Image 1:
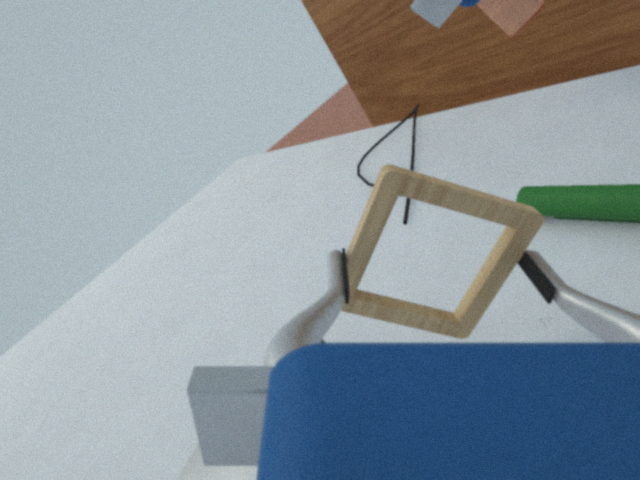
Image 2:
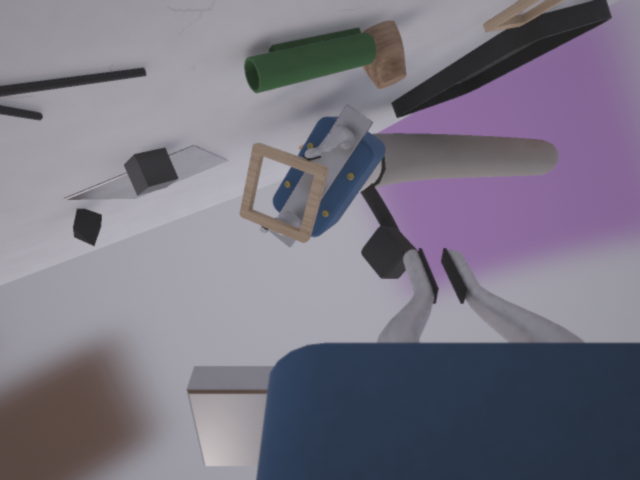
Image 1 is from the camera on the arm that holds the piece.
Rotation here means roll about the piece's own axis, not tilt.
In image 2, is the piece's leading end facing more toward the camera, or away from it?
toward

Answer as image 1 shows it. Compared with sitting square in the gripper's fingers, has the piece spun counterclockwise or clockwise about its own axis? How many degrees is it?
clockwise, 17°
